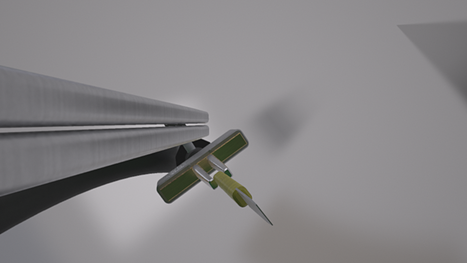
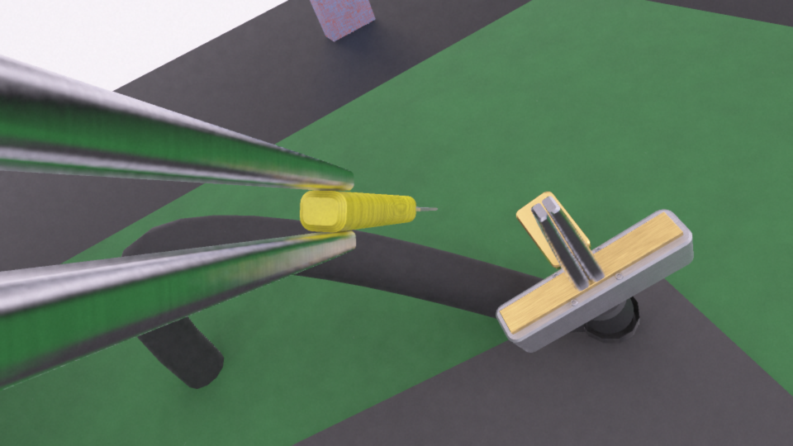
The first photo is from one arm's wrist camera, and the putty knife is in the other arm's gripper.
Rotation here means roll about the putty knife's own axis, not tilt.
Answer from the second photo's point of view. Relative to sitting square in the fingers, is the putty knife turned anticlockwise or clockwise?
Clockwise
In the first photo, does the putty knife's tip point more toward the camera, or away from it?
Toward
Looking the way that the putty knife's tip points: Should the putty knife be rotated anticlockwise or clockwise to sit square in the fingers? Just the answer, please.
Anticlockwise
